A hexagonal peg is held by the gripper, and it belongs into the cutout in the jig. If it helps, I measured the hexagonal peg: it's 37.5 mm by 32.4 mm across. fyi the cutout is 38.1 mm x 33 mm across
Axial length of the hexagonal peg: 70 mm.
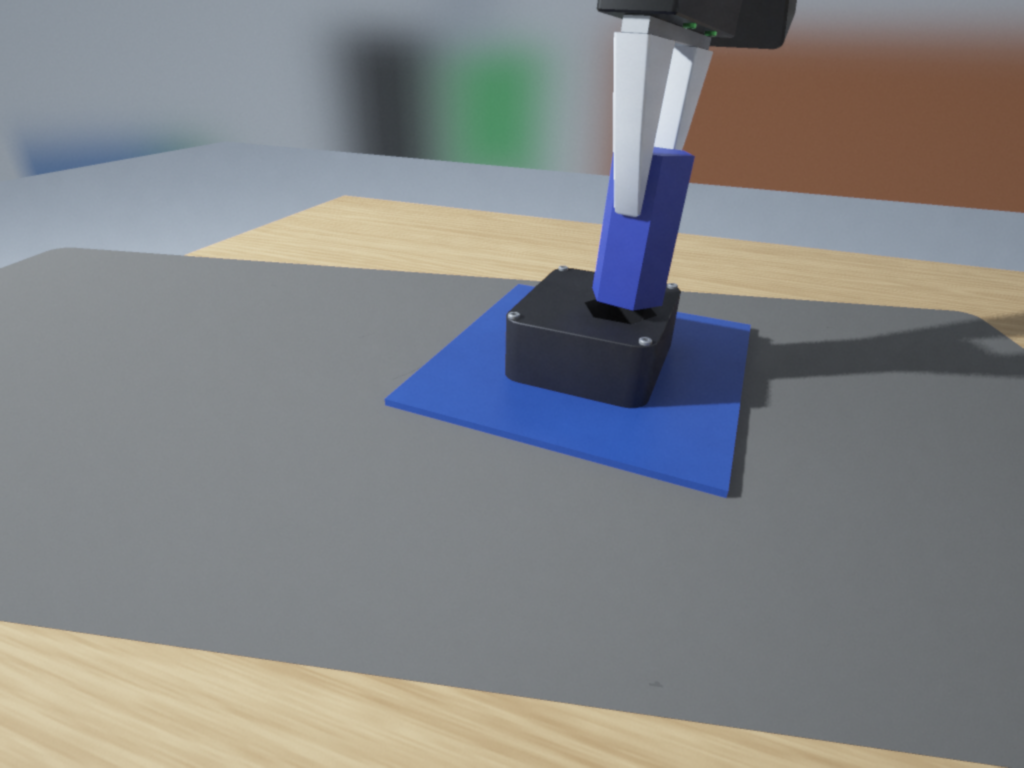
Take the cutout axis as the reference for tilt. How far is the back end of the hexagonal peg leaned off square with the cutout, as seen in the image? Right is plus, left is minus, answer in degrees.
3°
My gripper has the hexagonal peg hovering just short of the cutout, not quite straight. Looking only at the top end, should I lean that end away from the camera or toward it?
Toward the camera.
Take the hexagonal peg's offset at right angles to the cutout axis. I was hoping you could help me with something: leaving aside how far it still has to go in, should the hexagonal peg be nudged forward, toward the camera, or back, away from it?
forward
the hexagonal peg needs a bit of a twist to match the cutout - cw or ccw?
ccw
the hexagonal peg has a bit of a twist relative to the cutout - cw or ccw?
cw
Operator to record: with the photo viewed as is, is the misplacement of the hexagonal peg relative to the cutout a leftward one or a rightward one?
Rightward
